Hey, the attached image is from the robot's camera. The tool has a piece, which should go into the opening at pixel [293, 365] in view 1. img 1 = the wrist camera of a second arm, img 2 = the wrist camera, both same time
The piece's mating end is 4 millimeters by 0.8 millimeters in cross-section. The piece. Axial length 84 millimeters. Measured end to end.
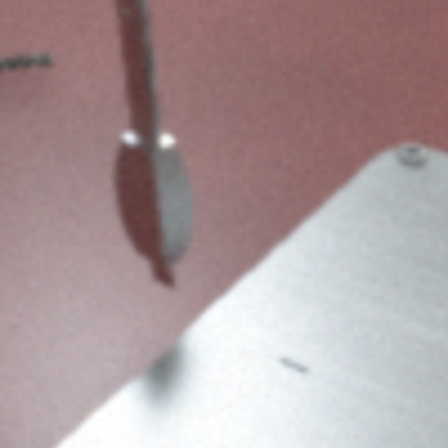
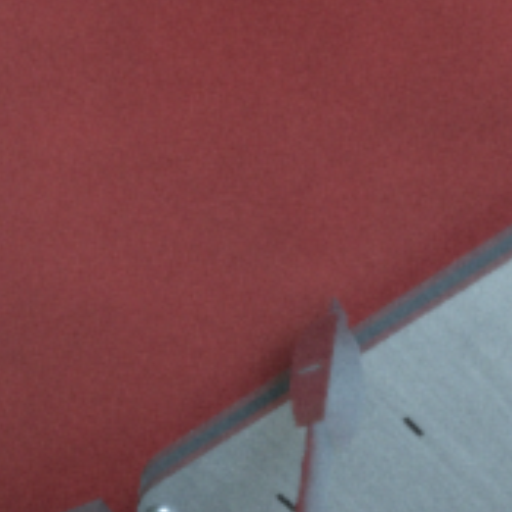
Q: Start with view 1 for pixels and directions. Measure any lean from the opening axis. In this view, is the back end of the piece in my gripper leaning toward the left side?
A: Yes
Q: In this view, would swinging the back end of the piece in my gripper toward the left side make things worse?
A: Yes
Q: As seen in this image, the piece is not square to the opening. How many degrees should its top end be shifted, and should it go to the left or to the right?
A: 6 degrees, to the right
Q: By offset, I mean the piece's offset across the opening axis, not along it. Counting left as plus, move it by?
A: -19 mm
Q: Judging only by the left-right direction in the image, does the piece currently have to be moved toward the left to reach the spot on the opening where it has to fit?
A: No
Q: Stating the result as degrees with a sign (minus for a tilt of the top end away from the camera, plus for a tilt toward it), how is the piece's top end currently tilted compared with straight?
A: +6°
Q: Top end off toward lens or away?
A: toward
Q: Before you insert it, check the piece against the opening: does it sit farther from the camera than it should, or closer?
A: Farther
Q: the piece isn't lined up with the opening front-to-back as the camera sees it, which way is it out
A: back, away from the camera
